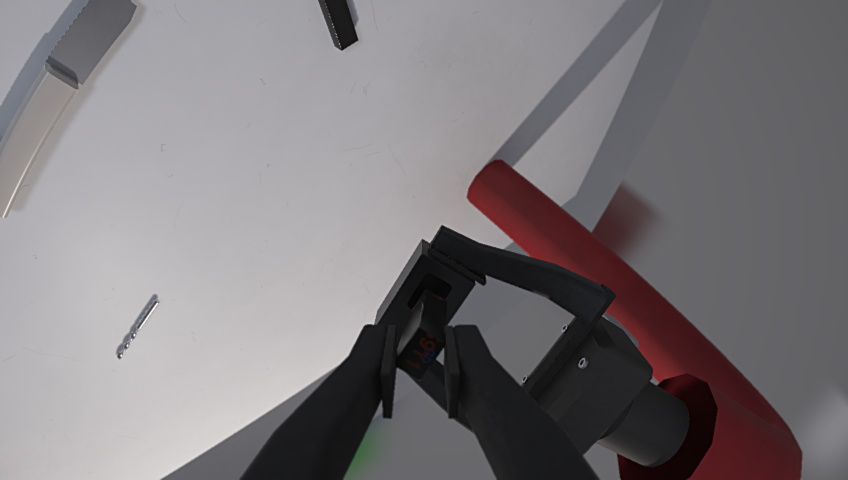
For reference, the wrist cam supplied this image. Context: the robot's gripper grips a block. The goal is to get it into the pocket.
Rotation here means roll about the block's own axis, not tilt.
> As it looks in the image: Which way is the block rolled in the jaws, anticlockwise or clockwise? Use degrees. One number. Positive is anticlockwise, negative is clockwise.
-31.7
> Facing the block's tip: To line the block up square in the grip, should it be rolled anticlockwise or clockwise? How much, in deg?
clockwise, 31.7°
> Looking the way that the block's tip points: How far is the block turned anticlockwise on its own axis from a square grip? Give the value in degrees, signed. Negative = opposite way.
-31.7
